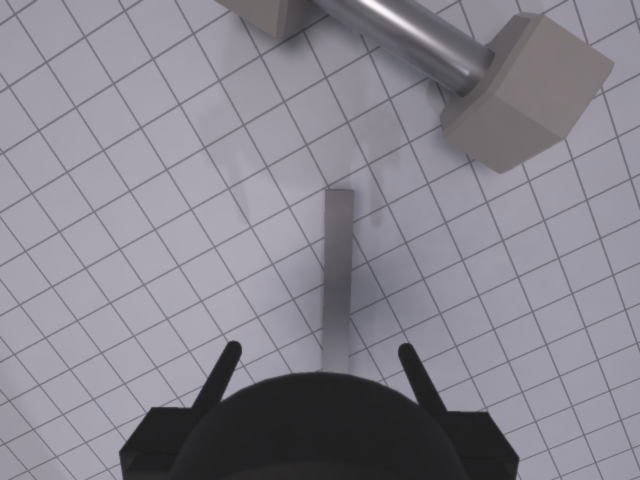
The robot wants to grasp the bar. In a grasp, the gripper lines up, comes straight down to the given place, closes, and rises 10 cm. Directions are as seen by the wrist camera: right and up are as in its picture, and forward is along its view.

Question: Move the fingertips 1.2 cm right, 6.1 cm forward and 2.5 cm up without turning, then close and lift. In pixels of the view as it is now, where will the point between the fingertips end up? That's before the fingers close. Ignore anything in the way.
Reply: (336, 282)

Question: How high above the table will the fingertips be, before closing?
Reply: 0.6 cm

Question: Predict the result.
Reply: It's held firmly, and lifts cleanly.

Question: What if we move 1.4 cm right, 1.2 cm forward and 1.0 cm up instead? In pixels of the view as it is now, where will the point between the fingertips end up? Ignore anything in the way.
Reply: (345, 322)

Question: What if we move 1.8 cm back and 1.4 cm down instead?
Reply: (319, 396)
